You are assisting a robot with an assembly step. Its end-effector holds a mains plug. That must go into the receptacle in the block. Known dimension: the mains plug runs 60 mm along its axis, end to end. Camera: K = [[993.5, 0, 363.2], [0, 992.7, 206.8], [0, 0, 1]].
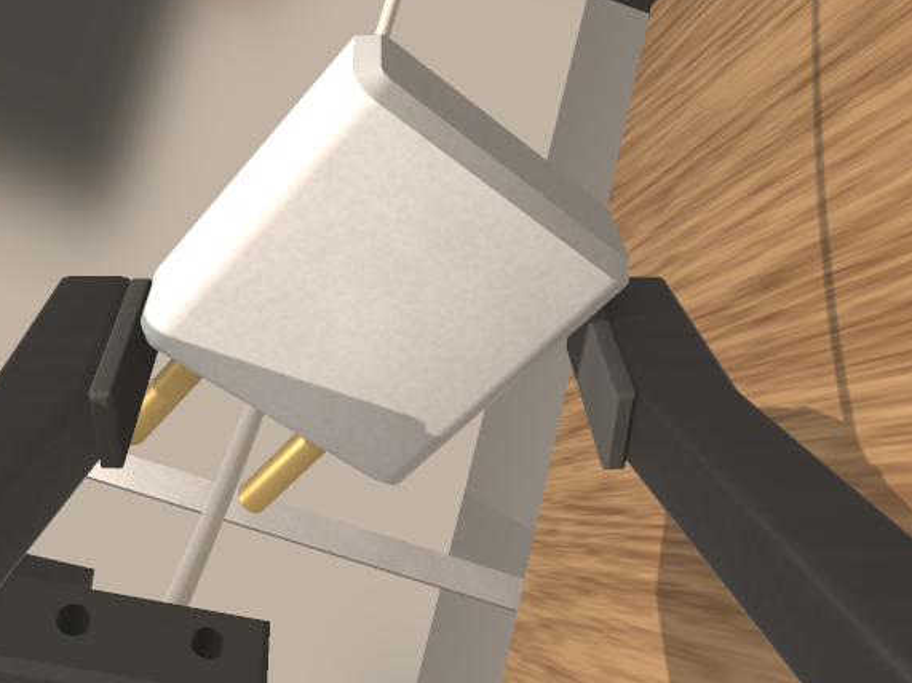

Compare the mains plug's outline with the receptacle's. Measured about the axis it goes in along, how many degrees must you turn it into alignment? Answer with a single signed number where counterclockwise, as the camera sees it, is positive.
+3 degrees
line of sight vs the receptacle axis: 37°
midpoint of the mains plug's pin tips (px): (189, 467)
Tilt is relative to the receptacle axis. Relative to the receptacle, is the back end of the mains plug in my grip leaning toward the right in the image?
Yes
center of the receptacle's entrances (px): (141, 631)
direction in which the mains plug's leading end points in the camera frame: [-0.63, 0.67, 0.39]
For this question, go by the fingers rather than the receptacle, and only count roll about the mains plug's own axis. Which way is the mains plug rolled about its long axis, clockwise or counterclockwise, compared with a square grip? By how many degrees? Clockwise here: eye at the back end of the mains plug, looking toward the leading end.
clockwise, 1°
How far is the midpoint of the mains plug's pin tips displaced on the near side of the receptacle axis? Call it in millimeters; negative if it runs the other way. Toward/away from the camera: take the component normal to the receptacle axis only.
-4
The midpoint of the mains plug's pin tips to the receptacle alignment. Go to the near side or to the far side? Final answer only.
near side
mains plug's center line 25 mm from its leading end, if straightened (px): (239, 319)
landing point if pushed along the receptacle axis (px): (142, 608)
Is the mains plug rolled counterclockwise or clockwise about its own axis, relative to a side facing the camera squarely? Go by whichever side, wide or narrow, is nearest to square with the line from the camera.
counterclockwise
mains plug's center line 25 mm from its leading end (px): (305, 350)
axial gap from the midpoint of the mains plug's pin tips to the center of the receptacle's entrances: 29 mm
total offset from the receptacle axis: 4 mm
